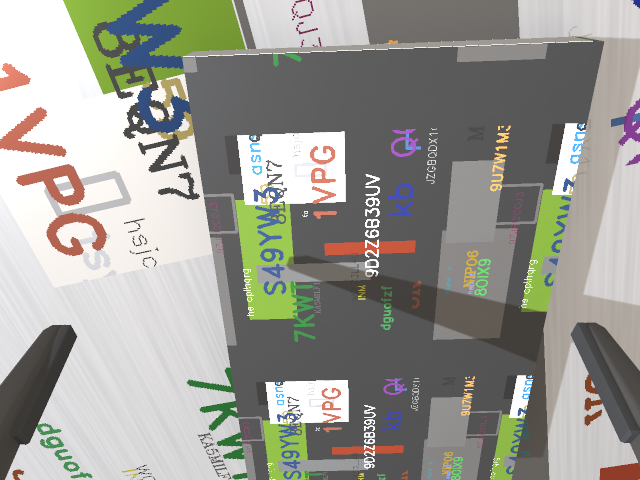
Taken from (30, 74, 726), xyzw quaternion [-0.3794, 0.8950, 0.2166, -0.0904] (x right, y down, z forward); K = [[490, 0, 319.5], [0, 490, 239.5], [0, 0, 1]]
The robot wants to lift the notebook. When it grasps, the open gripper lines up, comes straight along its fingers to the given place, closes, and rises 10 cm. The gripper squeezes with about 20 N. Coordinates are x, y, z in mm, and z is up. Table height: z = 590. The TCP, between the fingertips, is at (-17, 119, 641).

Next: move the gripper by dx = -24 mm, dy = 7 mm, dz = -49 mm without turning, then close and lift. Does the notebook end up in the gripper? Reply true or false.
false

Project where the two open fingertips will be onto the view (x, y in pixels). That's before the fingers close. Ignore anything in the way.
(194, 291) and (523, 289)
